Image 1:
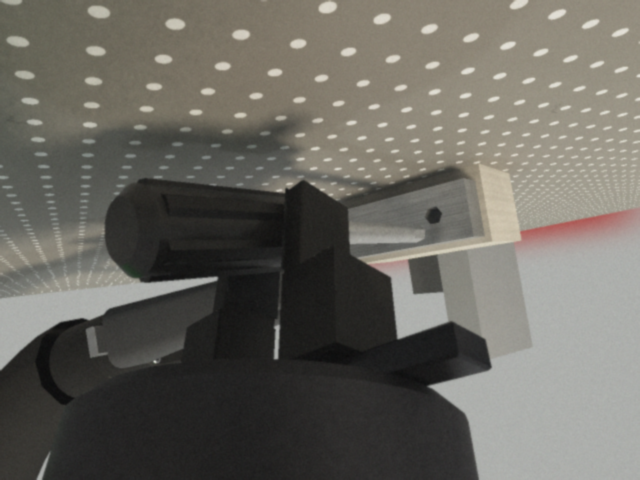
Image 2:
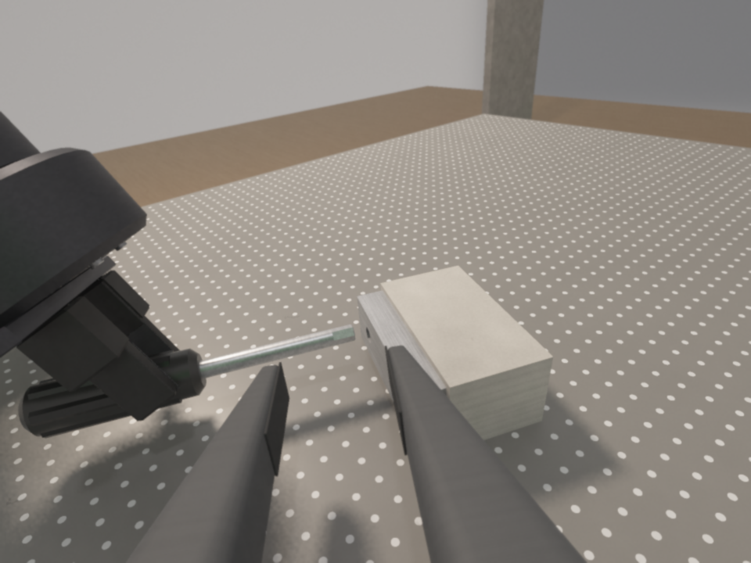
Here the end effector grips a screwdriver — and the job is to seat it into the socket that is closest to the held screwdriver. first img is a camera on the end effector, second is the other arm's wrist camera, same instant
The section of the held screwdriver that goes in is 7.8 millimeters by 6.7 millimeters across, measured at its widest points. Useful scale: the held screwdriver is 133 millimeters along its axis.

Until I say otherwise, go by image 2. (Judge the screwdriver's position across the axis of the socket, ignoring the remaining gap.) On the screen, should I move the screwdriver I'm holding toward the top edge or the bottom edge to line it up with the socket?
bottom
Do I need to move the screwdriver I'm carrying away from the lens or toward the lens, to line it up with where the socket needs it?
I need to move it away from the lens.
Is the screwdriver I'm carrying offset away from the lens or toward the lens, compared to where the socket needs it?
It's offset toward the lens.
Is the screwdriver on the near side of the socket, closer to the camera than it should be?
Yes
